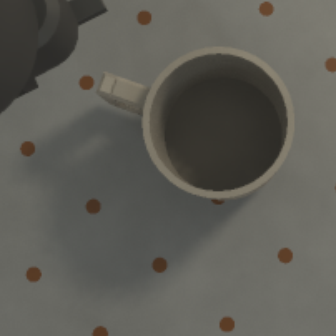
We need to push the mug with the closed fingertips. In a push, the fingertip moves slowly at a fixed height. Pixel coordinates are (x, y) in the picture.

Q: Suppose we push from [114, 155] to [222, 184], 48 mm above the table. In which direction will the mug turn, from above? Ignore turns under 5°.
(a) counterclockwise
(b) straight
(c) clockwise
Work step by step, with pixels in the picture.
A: In the picture, it goes mostly right.
The center of mass is at [211, 126].
The push's line passes below the center of mass.
Pushing right, below the center of mass, turns it counterclockwise.
Answer: a
